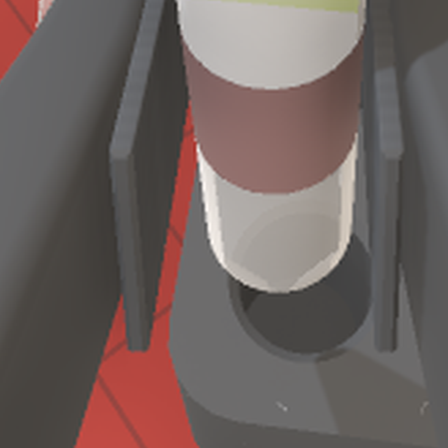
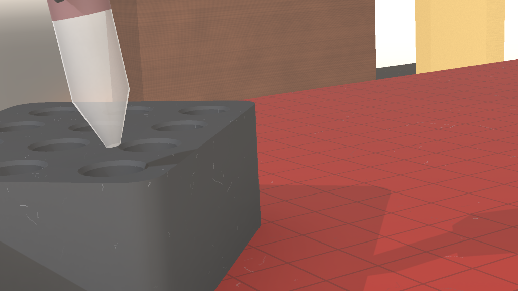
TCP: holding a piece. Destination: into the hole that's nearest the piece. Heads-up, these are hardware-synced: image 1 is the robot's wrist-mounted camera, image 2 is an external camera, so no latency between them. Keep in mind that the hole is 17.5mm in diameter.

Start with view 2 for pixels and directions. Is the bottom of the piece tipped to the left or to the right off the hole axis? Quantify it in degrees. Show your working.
Bottom at (113, 145)
30 mm back along its center line: (87, 40)
If it were straight, that would be at (104, 37)
The difference has a component of 16.7 px to the left
At about 3.74 px/mm, that's 16.7 / 3.74 = 4.5 mm
Its tail end leans asin(4.5 / 30) = 9° that way, so its bottom points to the right
Final answer: 9° right
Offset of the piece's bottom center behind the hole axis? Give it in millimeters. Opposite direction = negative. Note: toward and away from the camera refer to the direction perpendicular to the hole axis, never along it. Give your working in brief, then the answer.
View 2: bottom at (113, 145), hole at (113, 168)
View 1: bottom at (281, 274), hole at (307, 278)
Let g be the gap along the axis, d the offset away from view 2's camera, and s the offset to the right in view 2
s ≈ 0.5 mm
In view 2 it looks 6.3 mm out along the axis: 0.97 g + 0.22 d = 6.3
In view 1 it looks -3.1 mm across the axis (right is positive): 0.91 d + 0.41 s = -3.1
Solving: g = 7.3 mm, d = -3.6 mm
Final answer: -3.6
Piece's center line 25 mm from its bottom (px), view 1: (278, 176)
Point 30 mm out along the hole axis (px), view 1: (317, 202)
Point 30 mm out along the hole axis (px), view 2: (104, 63)
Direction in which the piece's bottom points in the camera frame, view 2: [0.19, 0.95, 0.23]
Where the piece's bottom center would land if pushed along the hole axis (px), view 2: (115, 171)
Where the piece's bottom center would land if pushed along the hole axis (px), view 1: (280, 290)
